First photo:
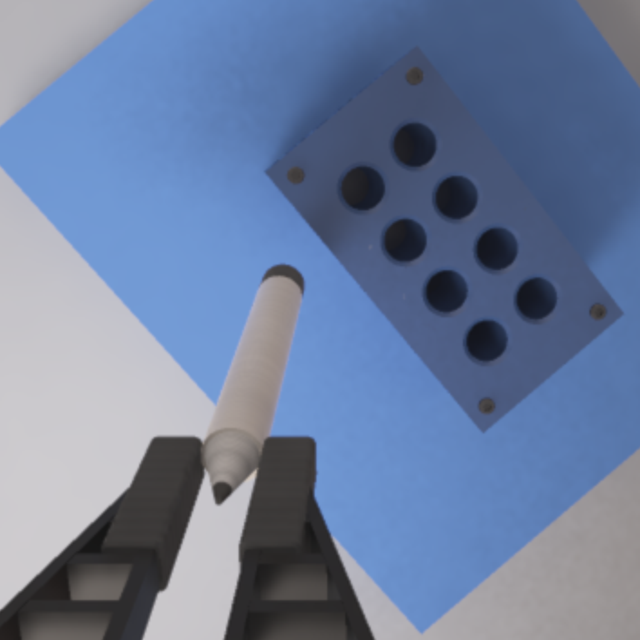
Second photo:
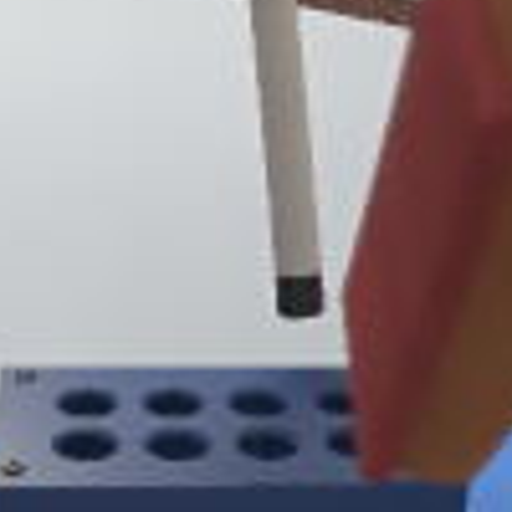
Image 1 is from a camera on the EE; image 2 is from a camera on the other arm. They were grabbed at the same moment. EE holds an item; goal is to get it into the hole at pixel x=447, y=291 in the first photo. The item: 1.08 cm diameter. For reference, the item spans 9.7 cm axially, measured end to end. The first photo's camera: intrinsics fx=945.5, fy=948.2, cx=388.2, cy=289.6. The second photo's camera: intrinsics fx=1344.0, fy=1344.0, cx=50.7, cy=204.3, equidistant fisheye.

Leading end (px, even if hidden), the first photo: (283, 283)
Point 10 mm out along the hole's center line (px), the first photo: (455, 296)
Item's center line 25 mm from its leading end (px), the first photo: (272, 321)
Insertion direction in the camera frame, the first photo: [-0.14, -0.13, 0.98]
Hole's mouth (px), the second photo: (173, 402)
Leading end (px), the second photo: (301, 315)
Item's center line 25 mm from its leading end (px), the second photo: (292, 205)
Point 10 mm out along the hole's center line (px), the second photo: (174, 358)
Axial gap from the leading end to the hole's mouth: 5.7 mm
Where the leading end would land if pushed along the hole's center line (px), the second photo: (300, 338)
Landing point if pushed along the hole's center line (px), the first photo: (283, 280)
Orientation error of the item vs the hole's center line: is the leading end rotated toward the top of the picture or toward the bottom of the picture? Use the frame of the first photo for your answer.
Up
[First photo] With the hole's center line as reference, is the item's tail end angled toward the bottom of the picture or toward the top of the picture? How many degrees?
13° down
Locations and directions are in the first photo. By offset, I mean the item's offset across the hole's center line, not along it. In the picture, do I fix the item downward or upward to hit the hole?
Fix it downward in the picture.
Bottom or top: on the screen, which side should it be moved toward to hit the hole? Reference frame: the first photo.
bottom
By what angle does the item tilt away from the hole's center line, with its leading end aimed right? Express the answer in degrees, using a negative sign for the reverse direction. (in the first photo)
8
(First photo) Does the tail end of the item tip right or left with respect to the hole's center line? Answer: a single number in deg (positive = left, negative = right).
8
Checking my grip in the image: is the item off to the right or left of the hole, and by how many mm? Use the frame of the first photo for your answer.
Left, 43.1 mm
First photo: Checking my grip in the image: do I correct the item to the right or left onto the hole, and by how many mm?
Right, 43.1 mm
